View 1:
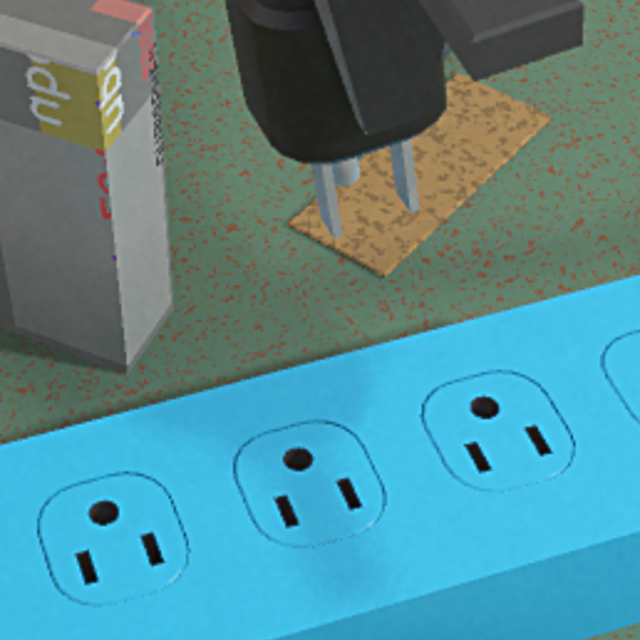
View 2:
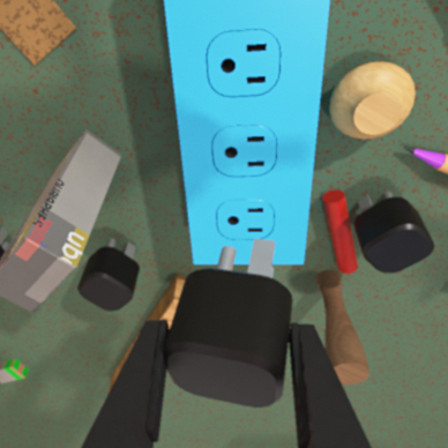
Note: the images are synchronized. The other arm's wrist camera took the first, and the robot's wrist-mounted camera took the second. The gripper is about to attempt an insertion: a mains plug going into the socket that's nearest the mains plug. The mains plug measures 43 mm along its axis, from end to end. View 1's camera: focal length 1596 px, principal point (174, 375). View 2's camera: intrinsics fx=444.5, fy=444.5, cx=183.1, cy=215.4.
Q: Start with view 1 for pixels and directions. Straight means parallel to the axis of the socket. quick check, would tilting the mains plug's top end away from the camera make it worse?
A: yes

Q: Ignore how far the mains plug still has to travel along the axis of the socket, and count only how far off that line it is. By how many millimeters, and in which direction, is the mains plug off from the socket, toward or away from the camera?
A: 2.1 mm away from the camera

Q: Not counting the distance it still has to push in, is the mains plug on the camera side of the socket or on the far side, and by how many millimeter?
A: On the far side, 2.1 mm.

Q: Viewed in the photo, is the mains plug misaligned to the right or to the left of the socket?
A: Right

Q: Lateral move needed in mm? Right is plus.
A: -6.4 mm

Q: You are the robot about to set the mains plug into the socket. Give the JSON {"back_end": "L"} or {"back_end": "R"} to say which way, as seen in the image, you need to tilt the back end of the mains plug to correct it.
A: {"back_end": "R"}
